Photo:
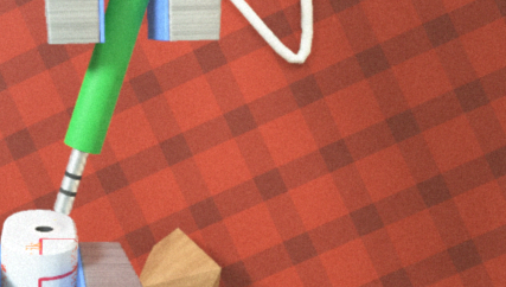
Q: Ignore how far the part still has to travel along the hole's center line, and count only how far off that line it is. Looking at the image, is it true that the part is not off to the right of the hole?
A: No

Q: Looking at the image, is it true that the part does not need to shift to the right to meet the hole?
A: Yes

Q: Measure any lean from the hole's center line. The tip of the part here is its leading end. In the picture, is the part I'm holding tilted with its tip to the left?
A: Yes

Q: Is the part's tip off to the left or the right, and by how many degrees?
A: The left, 16°

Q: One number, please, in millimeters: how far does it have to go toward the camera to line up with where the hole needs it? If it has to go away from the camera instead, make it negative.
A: -4.0 mm
